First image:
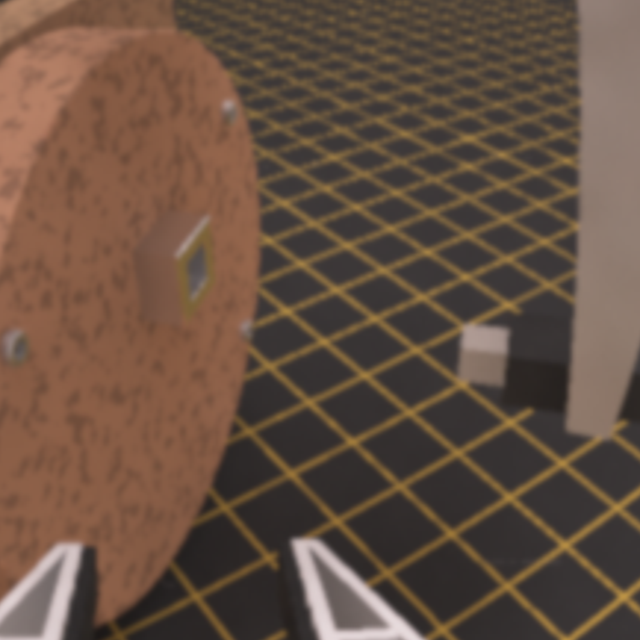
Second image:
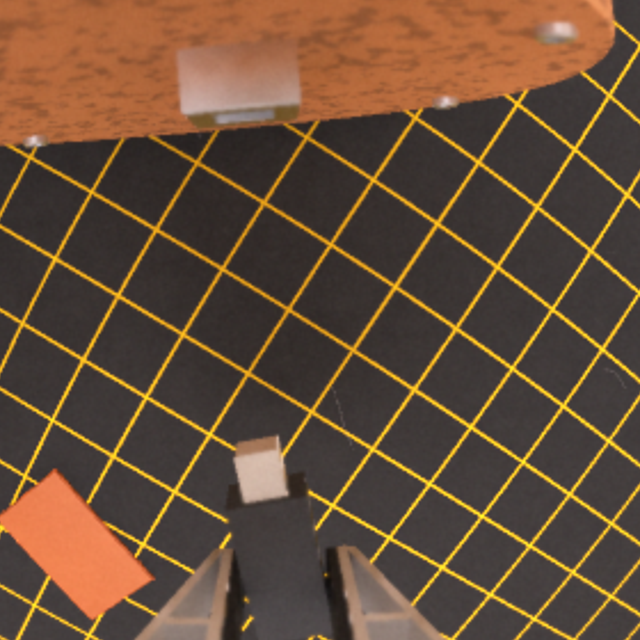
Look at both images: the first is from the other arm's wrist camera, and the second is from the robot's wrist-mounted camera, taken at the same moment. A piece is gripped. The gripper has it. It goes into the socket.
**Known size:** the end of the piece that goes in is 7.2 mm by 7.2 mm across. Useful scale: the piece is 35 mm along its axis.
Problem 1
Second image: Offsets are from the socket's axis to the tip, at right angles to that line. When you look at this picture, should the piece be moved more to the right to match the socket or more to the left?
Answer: right
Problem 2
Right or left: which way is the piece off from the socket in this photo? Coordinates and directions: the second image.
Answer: It's off to the left.
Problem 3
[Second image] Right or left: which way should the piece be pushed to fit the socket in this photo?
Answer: It should be pushed to the right.
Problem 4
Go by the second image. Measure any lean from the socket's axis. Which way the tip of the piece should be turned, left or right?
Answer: It should be turned to the right.
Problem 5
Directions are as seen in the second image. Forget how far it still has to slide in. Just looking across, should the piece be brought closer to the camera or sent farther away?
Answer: closer
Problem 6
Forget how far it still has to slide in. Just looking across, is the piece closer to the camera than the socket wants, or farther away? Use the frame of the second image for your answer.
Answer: farther away
